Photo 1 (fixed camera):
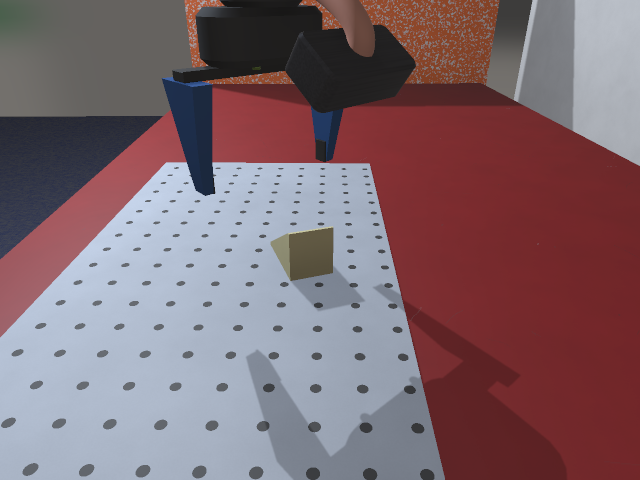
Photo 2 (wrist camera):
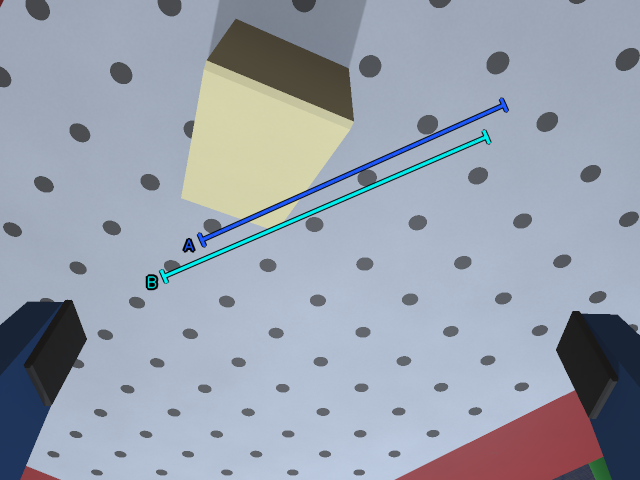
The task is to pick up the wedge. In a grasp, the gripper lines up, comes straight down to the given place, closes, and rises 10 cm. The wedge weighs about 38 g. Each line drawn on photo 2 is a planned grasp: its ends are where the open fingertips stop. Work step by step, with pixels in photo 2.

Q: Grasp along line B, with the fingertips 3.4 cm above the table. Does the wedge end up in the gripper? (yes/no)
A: Open fingertips: (164, 276) and (486, 136)
Way in: clear.
Between the pads: nothing. They close 0.8 cm short of it.
Answer: no
